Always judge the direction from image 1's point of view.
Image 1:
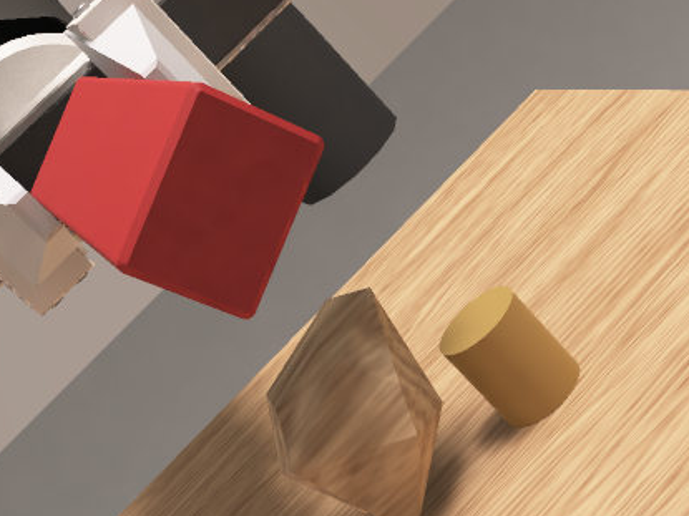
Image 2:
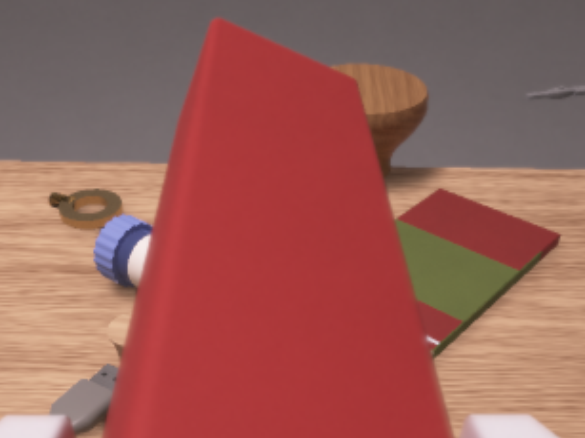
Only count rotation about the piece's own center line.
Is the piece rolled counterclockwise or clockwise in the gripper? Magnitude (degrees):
Counterclockwise, 22.6 degrees
